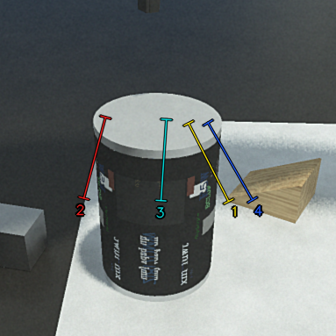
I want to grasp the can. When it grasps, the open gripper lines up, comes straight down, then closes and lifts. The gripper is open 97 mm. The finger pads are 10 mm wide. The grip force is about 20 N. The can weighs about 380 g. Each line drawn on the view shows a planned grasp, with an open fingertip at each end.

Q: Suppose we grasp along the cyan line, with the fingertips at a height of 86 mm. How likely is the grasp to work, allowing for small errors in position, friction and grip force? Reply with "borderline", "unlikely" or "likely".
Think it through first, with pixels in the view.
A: Open fingertips: (166, 119) and (161, 200)
Way in: clear.
The fingers overlap it by 24 mm from their tips.
Width at the pads: 73 mm
Once gripped, the pads press on it head-on.
Weight: about 380 g
Center of mass: (157, 197), 4 mm horizontally from the middle of where it's gripped
The pads can hold that.
Answer: likely
